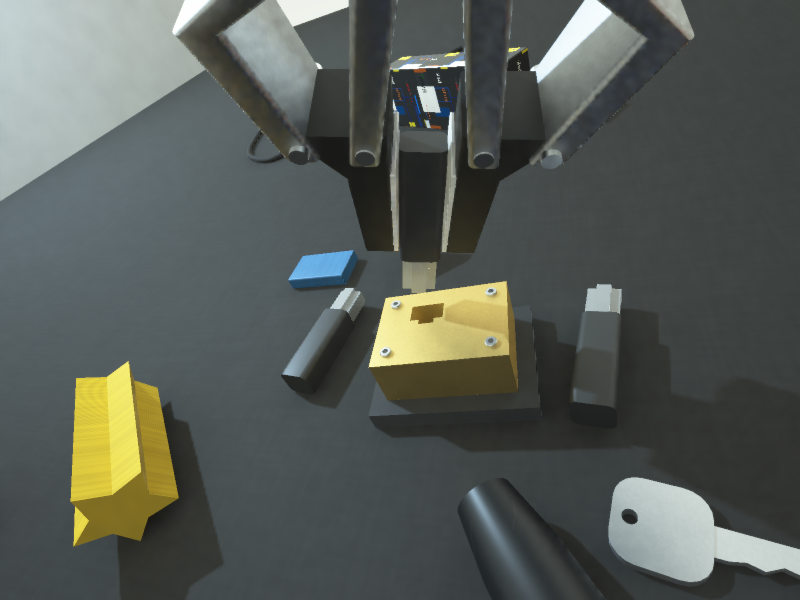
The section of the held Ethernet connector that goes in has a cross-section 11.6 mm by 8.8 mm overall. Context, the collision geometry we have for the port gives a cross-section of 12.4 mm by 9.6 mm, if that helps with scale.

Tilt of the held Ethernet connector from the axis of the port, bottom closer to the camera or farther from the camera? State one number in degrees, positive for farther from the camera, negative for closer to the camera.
+9
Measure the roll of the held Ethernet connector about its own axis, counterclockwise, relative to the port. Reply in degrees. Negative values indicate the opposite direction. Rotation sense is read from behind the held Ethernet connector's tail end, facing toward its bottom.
+6
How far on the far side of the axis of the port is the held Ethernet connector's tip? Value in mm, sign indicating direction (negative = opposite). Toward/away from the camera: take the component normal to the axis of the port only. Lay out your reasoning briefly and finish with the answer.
Bottom at [418, 282], port at [427, 311]
Gap along the axis ≈ 9.9 mm
Pushed straight in, it lands at [426, 302]
Its miss has a component of 9.3 px farther from the camera
Scale that way ≈ 1.75 px/mm
Offset = 9.3 / 1.75 = 5.3 mm
Final answer: +5.3
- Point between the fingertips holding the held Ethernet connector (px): [420, 222]
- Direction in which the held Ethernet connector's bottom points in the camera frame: [0.00, 0.70, 0.72]
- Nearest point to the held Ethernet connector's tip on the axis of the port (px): [419, 292]
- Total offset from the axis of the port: 5.4 mm
